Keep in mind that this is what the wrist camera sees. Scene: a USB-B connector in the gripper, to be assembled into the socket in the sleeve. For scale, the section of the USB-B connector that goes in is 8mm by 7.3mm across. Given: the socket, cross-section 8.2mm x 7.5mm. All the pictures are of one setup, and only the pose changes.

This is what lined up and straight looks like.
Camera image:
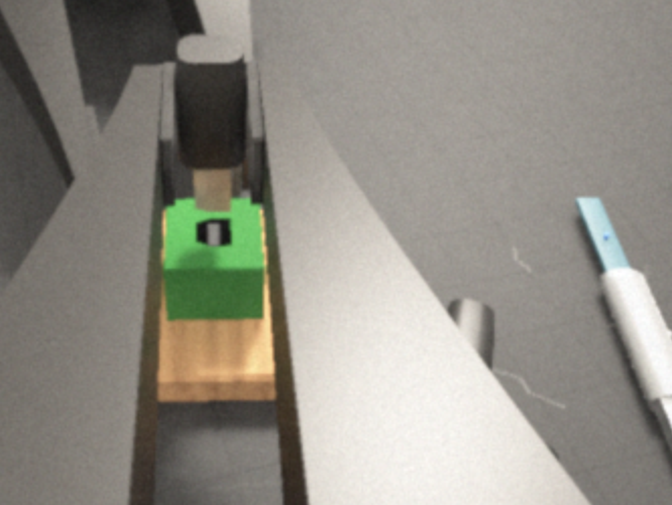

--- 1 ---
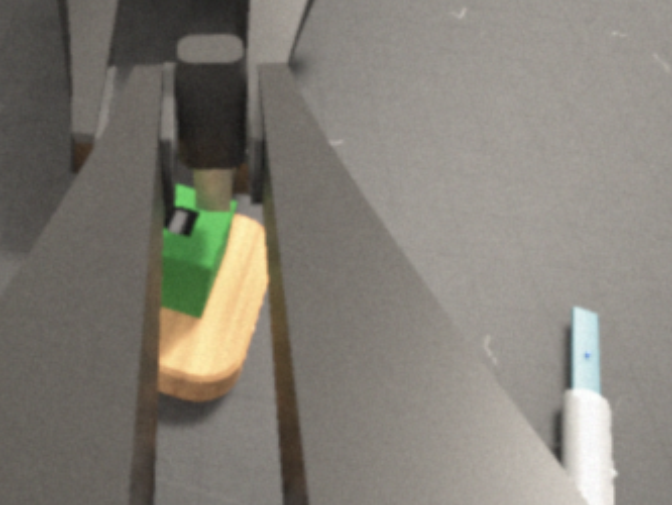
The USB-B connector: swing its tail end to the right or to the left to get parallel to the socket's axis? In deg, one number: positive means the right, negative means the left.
9

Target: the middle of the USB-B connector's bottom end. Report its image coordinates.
[213, 199]

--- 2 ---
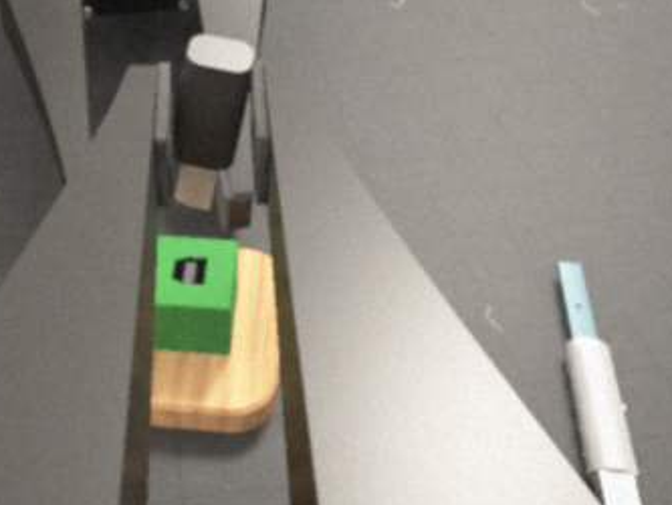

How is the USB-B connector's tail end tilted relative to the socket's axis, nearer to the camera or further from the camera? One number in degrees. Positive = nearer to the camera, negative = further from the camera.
4

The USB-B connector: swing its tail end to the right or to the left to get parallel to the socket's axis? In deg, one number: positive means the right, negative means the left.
-9

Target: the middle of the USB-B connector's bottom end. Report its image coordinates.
[194, 193]

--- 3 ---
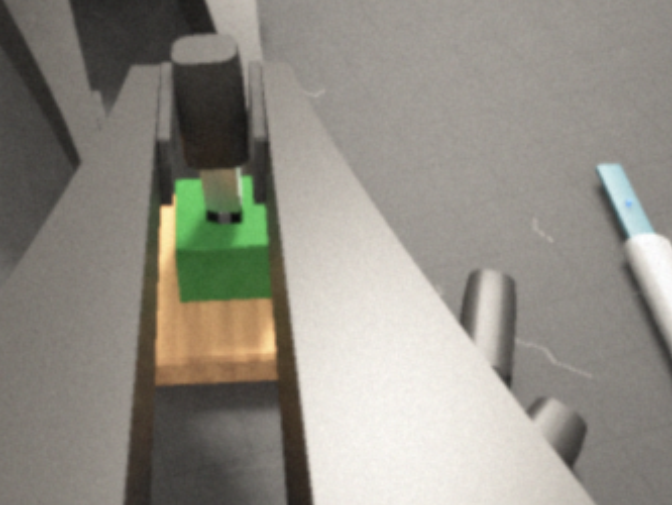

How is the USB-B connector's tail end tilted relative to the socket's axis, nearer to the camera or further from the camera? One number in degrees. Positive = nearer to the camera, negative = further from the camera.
0

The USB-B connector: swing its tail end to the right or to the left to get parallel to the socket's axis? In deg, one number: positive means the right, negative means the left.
3

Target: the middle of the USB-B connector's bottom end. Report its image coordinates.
[223, 199]

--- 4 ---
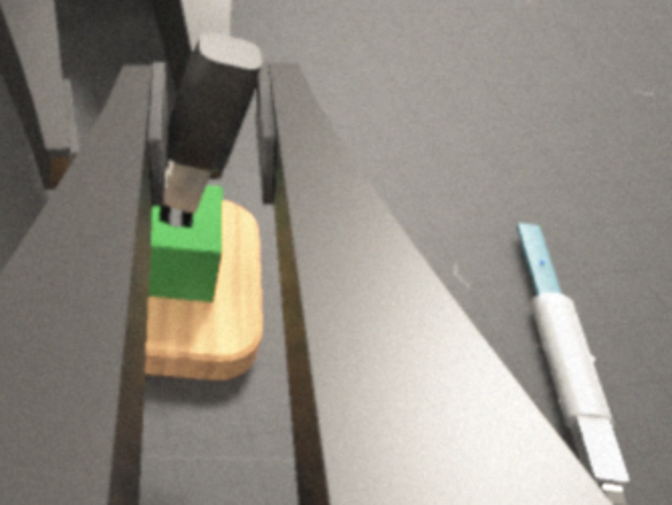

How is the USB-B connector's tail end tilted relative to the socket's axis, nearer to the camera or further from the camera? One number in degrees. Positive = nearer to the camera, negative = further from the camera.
-1

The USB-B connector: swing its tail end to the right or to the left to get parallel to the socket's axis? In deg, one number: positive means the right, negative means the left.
-9

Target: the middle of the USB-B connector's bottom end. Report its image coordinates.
[178, 196]

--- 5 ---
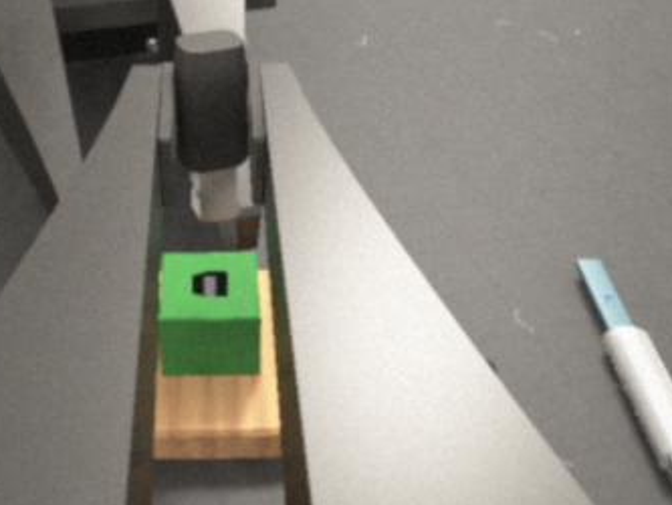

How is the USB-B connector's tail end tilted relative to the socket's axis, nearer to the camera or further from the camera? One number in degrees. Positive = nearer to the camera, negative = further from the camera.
-3

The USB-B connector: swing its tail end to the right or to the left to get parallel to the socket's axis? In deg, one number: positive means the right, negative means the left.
0

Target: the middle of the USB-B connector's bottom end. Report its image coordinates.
[213, 210]

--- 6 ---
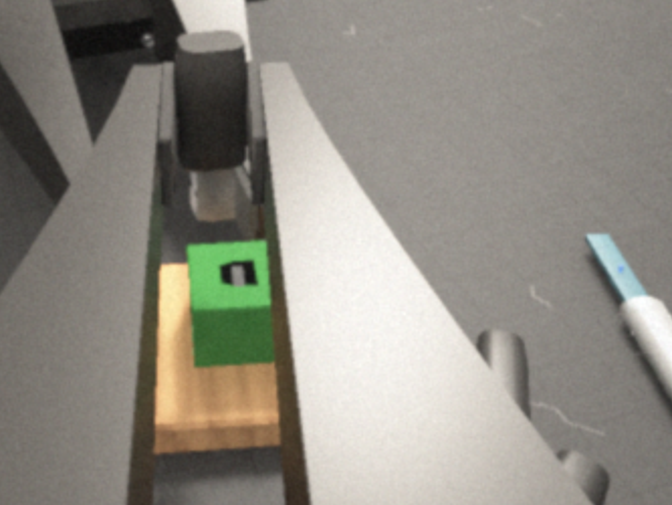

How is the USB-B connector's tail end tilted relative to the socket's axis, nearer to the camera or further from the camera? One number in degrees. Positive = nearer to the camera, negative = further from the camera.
-2

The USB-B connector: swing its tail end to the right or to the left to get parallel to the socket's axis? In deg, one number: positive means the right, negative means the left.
-1

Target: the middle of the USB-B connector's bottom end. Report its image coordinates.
[211, 210]
